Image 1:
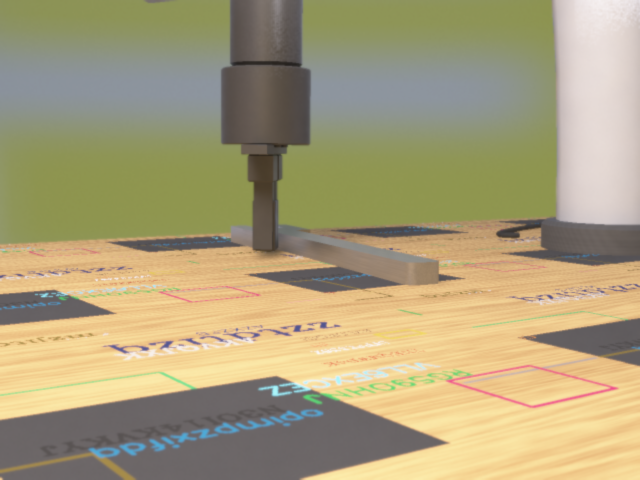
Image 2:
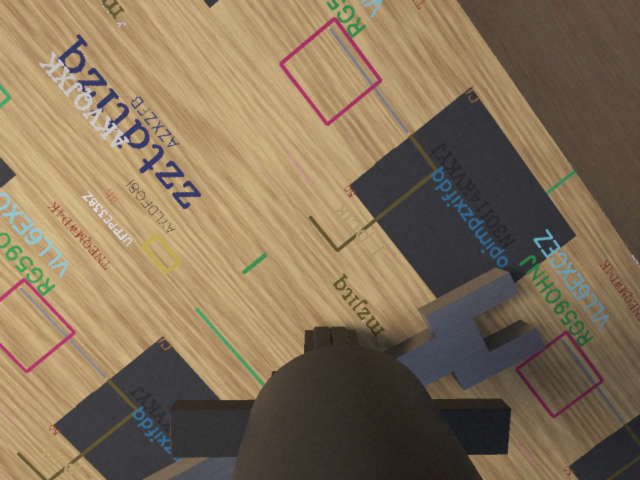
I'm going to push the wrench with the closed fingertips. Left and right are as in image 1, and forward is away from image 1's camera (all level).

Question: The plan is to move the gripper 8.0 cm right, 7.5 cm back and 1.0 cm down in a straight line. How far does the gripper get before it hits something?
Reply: About 2.7 cm
